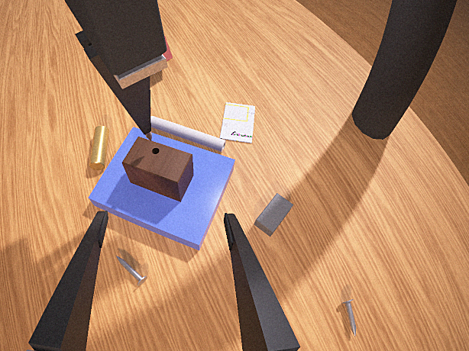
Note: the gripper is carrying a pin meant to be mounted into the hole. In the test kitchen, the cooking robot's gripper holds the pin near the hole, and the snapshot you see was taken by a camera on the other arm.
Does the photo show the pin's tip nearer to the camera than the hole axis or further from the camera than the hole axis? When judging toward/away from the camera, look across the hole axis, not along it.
Further

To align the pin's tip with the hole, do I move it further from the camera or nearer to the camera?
Nearer
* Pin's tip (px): (151,140)
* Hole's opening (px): (155,150)
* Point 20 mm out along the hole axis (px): (152,136)
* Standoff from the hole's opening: 12 mm
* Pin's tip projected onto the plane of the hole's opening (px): (153,149)
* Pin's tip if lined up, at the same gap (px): (153,142)
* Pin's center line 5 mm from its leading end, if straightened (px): (150,136)
